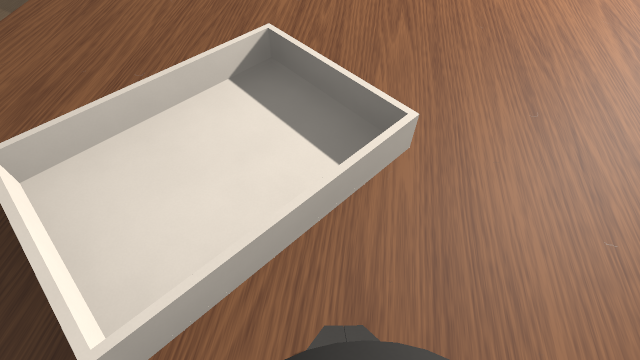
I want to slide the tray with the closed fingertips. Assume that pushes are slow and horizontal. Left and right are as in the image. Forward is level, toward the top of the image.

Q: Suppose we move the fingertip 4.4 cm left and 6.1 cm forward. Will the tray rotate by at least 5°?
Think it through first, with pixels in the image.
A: The push goes from (343, 333) to (246, 198).
In the image, it goes mostly up.
The center of mass is at (218, 157).
The push's line passes through the center of mass.
Pushing up, through the center of mass, slides it with almost no turn.
Answer: No.

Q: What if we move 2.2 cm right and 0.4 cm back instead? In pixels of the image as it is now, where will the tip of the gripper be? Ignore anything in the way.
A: (405, 346)

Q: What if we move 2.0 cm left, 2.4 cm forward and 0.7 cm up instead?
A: (292, 264)
